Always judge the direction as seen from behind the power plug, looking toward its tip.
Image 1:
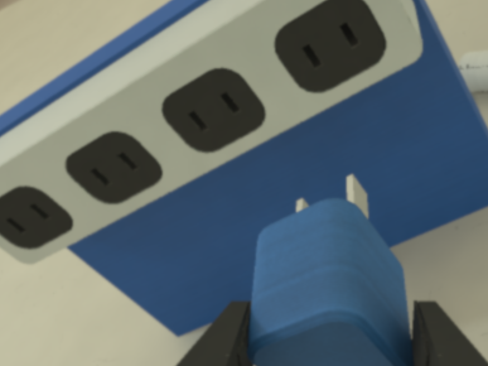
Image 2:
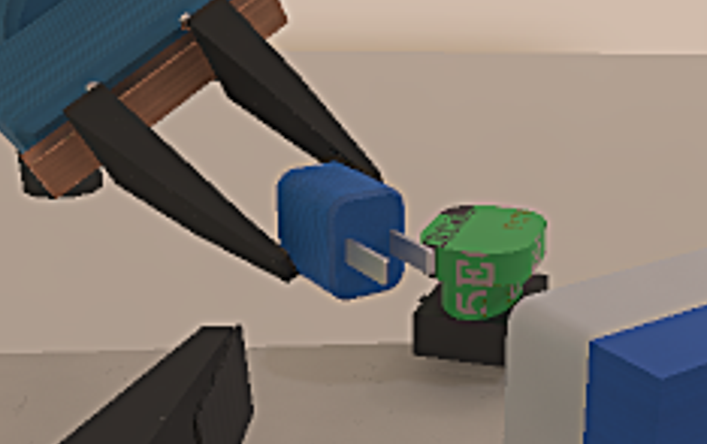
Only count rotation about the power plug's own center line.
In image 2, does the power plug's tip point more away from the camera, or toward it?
Toward

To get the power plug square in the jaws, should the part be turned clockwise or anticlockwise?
Clockwise
